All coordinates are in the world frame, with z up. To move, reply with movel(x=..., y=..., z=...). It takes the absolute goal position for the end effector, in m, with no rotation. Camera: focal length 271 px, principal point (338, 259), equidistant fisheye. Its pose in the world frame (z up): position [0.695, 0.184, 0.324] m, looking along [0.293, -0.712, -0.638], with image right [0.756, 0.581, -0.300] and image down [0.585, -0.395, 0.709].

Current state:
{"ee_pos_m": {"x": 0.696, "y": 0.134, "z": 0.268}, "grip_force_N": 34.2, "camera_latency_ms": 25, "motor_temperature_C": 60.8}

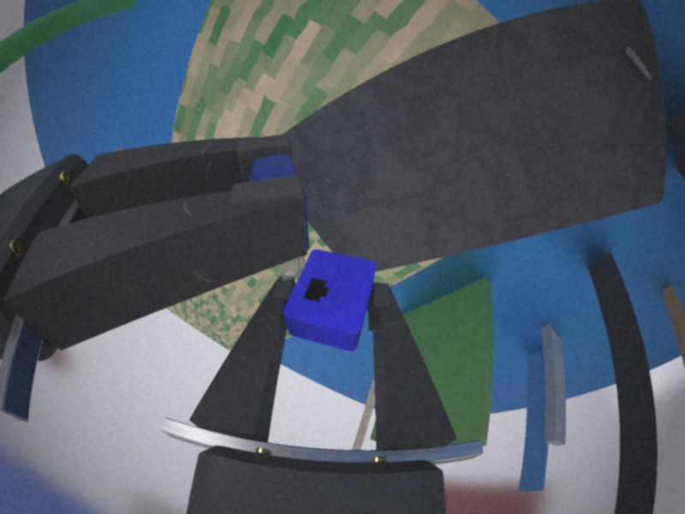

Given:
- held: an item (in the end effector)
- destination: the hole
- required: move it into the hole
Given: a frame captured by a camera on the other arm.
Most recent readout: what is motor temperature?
60.8 C
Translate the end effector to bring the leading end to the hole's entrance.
movel(x=0.715, y=0.117, z=0.258)
